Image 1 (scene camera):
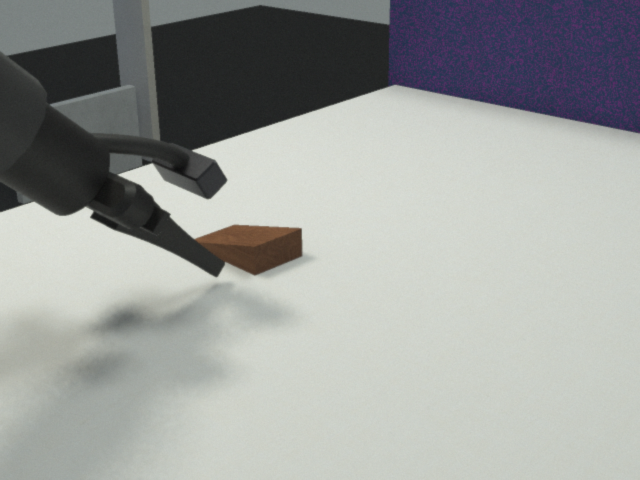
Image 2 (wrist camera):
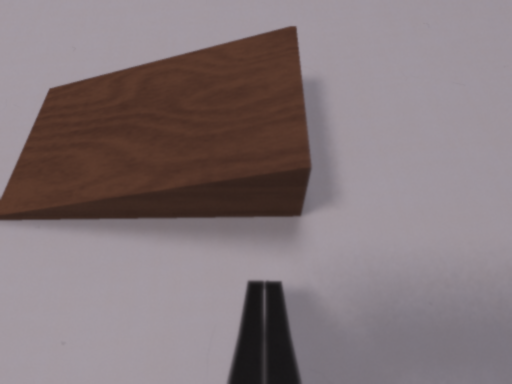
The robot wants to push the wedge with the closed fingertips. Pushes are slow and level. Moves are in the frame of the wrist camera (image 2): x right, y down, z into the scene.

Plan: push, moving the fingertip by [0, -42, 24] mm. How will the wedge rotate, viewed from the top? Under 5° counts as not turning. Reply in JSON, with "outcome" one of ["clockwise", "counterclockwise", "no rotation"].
{"outcome": "counterclockwise"}
